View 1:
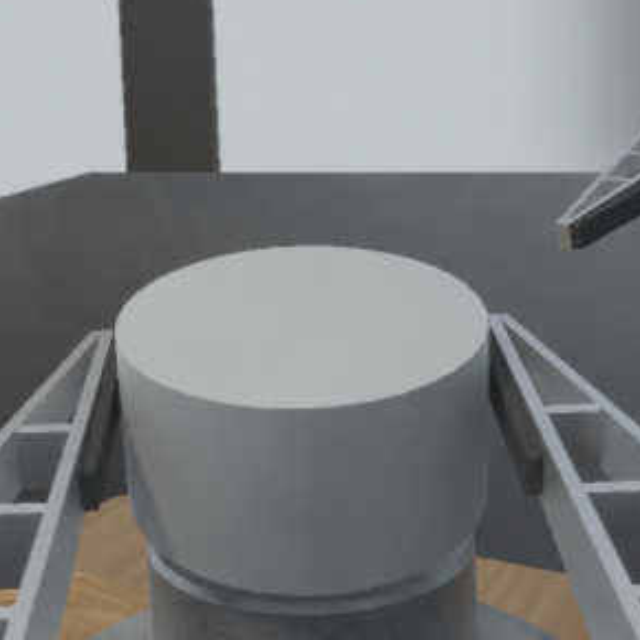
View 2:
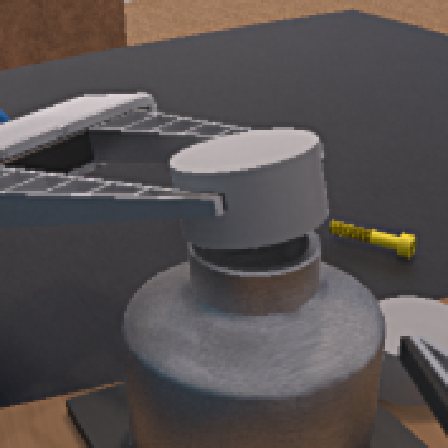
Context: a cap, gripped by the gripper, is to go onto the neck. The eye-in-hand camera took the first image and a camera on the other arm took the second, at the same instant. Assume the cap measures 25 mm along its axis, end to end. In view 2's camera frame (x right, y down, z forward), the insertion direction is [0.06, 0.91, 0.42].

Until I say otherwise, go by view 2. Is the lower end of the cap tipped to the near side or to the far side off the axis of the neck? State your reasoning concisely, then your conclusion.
Lower end at (255, 221)
20 mm back along its center line: (246, 163)
If it were straight, that would be at (255, 165)
The difference has a component of 2.8 px to the far side
At about 1.18 px/mm, that's 2.8 / 1.18 = 2.4 mm
Its upper end leans asin(2.4 / 20) = 7° that way, so its lower end points to the near side
Answer: Near side
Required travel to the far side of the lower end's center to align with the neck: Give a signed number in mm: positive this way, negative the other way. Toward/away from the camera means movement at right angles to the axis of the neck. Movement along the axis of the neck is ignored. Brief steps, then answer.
View 2: lower end at (255, 221), neck at (255, 240)
View 1: lower end at (306, 481), neck at (309, 529)
Let g be the gap along the axis, d the offset away from view 2's camera, and s the offset to the right in view 2
s ≈ 0.1 mm
In view 2 it looks 6.2 mm out along the axis: 0.89 g + 0.46 d = 6.2
In view 1 it looks -0.2 mm across the axis (right is positive): -0.8 d - 0.61 s = -0.2
Solving: g = 6.9 mm, d = 0.2 mm
Answer: -0.2
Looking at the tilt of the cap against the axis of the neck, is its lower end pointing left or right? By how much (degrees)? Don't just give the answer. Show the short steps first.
Lower end at (255, 221)
20 mm back along its center line: (246, 163)
If it were straight, that would be at (255, 165)
The difference has a component of 9.8 px left
At about 3.08 px/mm, that's 9.8 / 3.08 = 3.2 mm
Its upper end leans asin(3.2 / 20) = 9° that way, so its lower end points right
Answer: Right, 9°
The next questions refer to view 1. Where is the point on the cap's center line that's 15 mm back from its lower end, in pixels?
(302, 383)
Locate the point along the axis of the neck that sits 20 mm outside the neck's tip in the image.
(304, 388)
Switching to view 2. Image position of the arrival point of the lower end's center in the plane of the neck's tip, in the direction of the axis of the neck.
(255, 240)
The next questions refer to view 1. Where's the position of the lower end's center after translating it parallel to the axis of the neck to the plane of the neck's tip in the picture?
(308, 529)
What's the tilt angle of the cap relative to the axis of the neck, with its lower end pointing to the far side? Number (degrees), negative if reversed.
12
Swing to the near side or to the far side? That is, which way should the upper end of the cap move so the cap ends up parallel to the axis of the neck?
Far side
